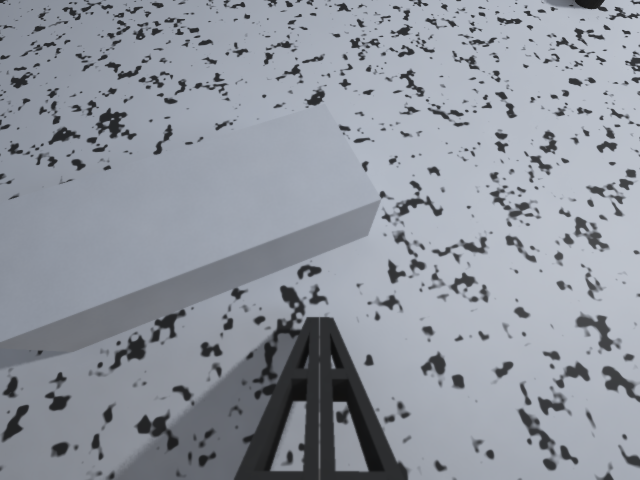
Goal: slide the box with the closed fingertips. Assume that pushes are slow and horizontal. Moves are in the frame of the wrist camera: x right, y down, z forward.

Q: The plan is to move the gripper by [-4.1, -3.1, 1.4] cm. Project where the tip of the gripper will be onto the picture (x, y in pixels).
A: [225, 242]

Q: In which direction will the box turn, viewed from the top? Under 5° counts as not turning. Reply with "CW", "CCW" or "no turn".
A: no turn

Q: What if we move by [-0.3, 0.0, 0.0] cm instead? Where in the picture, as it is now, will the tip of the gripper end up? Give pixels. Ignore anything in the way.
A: [313, 324]

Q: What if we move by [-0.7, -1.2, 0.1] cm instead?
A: [302, 291]
